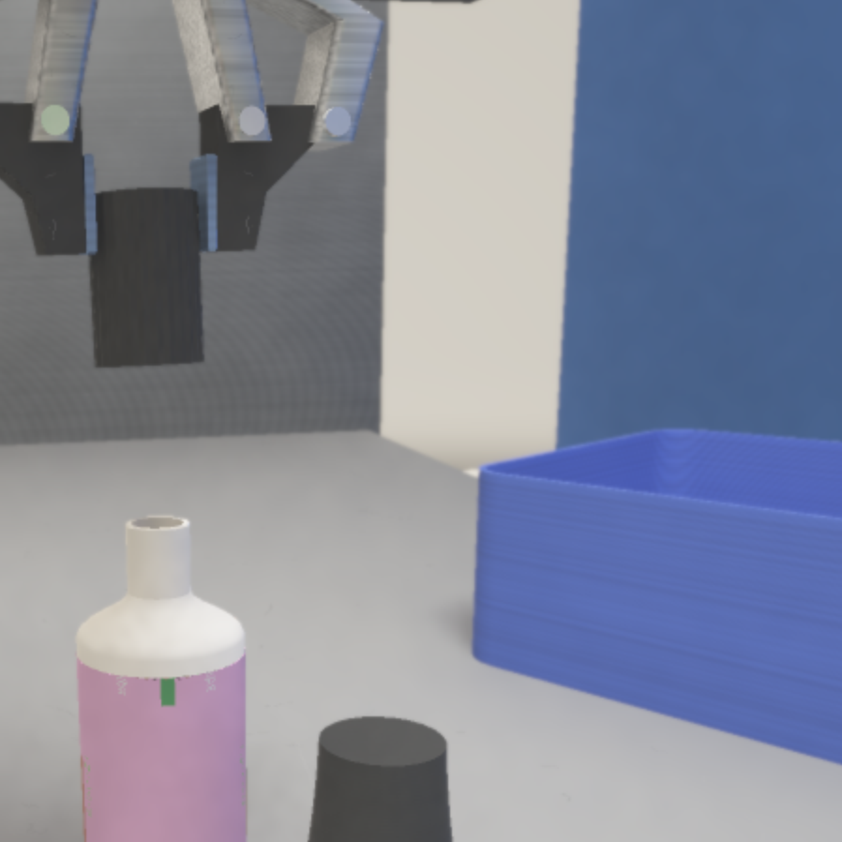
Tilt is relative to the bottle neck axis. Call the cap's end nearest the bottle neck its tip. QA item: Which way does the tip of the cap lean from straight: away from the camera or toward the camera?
The tip leans 3° toward the camera.

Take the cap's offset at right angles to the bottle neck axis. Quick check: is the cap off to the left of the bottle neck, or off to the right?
It's off to the left.

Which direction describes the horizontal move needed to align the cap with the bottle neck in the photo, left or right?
Right

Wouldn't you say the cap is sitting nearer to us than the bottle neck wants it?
Yes

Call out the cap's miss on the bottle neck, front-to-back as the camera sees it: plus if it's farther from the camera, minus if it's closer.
-9.4 mm

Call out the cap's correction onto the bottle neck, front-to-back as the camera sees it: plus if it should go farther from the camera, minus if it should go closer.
+9.4 mm
